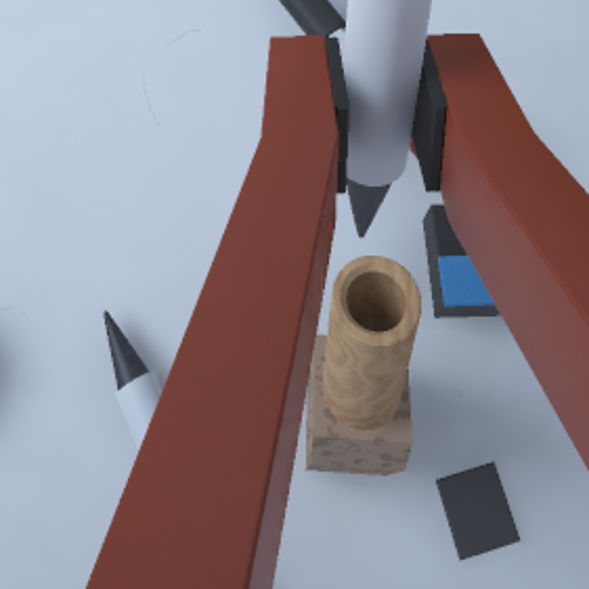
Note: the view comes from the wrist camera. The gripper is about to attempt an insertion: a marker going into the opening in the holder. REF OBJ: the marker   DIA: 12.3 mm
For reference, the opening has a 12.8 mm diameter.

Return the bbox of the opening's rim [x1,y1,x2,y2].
[346, 268, 406, 329]
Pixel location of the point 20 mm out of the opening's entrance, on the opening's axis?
x=384, y=251
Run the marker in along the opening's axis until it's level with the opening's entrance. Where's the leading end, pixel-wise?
x=348, y=326
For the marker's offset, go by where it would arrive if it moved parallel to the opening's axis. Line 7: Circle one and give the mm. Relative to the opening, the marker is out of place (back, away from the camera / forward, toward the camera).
Forward, toward the camera, 7.1 mm
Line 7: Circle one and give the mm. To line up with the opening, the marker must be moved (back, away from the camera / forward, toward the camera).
Back, away from the camera, 7.1 mm
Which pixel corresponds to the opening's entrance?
x=376, y=298
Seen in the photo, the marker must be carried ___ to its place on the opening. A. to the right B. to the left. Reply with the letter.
A
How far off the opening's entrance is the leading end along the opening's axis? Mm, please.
37.1 mm
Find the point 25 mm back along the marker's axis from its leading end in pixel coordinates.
x=372, y=144
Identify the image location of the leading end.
x=361, y=234
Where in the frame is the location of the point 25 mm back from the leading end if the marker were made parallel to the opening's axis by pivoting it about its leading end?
x=371, y=157
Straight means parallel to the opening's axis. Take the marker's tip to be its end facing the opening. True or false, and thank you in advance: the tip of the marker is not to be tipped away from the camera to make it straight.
False
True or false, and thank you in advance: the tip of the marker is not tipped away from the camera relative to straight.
True
